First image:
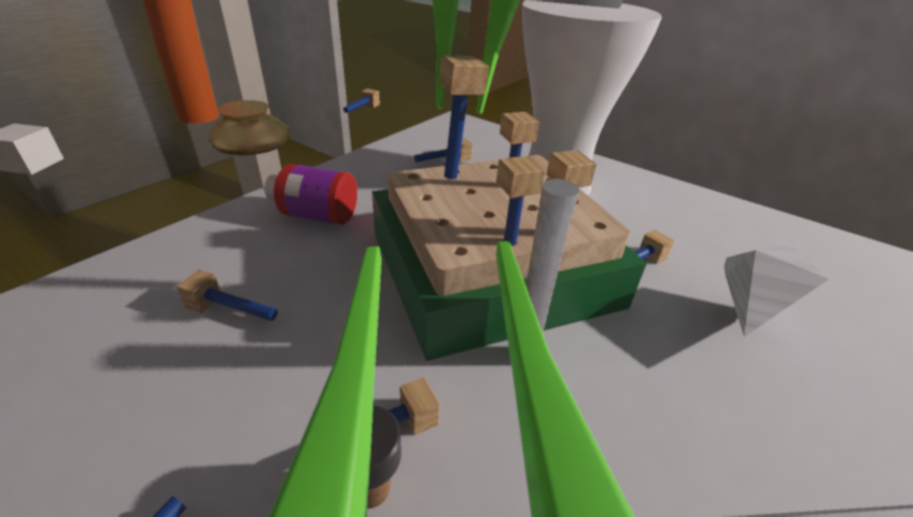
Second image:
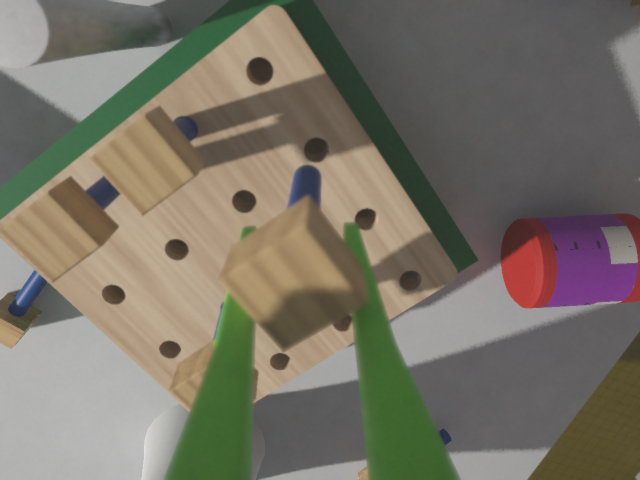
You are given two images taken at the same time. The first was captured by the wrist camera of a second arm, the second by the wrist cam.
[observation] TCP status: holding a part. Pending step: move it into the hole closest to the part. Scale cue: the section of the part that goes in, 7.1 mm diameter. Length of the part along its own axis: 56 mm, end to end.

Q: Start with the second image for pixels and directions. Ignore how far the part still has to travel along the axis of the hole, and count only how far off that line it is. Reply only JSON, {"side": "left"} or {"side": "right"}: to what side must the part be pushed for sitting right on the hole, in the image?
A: {"side": "right"}
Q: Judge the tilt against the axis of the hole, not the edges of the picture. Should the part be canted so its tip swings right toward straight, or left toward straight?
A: Left
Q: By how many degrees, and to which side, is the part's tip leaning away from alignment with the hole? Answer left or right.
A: 4 degrees, right
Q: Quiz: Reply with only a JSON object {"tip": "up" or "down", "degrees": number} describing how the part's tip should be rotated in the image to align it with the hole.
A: {"tip": "down", "degrees": 2}
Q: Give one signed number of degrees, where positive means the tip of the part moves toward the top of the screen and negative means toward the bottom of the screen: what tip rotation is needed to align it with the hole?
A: -2
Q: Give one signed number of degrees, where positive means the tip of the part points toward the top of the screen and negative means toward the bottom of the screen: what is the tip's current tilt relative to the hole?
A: 2
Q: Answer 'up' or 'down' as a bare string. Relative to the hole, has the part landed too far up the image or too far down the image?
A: down
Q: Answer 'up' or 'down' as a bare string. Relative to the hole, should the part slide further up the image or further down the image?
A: up
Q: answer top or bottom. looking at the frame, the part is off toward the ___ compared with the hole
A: bottom
